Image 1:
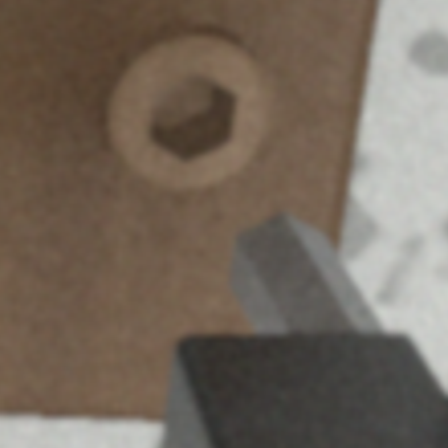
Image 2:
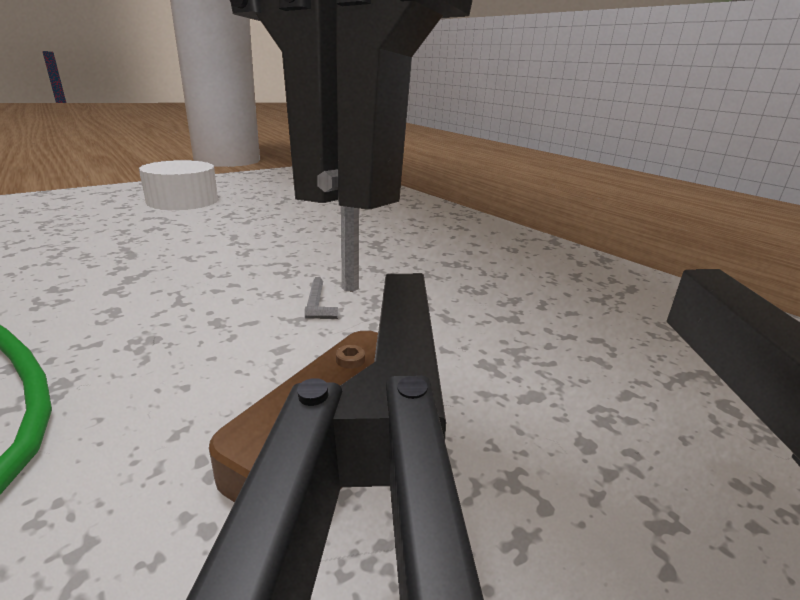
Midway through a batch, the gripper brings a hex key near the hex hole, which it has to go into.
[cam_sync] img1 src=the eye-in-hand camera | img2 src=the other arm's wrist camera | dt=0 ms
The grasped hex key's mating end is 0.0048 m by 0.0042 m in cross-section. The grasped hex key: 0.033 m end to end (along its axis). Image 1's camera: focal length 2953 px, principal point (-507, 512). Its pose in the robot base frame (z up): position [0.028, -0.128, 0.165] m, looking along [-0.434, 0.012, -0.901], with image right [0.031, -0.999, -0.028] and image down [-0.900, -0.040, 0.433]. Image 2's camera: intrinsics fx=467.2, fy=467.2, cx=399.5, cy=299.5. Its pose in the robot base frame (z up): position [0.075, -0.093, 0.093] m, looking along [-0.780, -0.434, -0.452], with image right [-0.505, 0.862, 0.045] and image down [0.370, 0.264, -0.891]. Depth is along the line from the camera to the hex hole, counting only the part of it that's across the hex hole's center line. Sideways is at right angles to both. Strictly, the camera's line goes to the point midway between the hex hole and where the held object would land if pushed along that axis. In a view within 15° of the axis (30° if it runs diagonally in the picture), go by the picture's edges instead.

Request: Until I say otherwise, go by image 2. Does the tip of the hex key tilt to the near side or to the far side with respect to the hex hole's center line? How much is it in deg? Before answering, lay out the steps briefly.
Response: Tip at (350, 289)
20 mm back along its center line: (350, 217)
If it were straight, that would be at (350, 219)
The difference has a component of 2.2 px to the far side
At about 1.15 px/mm, that's 2.2 / 1.15 = 1.9 mm
Its tail end leans asin(1.9 / 20) = 5° that way, so its tip points to the near side
Answer: Near side, 5°
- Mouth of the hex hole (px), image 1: (192, 117)
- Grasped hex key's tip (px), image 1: (274, 256)
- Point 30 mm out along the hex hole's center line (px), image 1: (320, 333)
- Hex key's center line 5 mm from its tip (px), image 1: (303, 304)
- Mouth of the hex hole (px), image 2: (350, 351)
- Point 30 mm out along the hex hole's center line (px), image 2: (350, 257)
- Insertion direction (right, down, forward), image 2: [-0.05, 0.89, 0.45]
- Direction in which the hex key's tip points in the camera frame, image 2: [-0.04, 0.93, 0.37]
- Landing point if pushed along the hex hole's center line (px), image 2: (350, 351)
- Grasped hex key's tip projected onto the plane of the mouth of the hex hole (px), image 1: (192, 117)
